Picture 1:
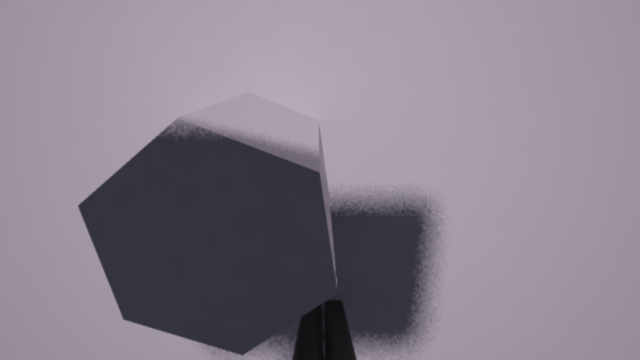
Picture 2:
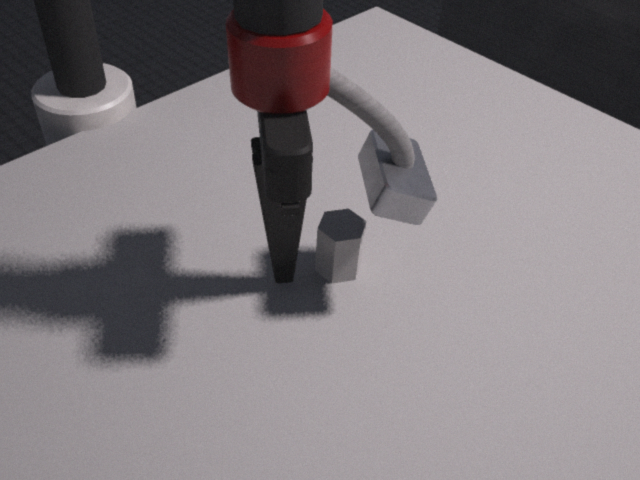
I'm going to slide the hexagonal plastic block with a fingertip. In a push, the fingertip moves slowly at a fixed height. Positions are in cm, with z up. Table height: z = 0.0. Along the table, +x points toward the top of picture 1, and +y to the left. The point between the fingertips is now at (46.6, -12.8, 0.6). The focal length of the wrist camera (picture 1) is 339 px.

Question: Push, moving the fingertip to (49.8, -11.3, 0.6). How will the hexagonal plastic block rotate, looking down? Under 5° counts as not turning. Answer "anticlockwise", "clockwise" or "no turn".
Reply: clockwise

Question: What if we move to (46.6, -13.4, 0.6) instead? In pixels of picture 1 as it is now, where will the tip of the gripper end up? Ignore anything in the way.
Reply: (343, 315)

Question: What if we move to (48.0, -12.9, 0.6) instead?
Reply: (328, 271)
